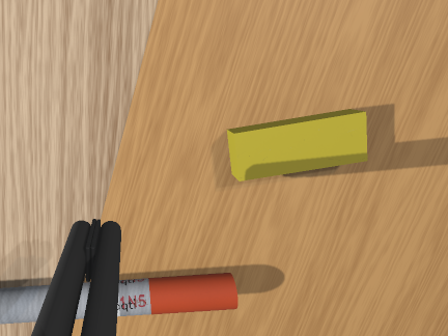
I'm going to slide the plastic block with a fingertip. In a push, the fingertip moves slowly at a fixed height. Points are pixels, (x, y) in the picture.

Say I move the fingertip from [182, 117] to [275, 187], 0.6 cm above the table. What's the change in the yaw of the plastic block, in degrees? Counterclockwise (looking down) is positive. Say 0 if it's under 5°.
36

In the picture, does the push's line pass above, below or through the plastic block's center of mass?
Below it

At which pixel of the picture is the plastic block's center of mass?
[295, 144]

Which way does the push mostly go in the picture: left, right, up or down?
right
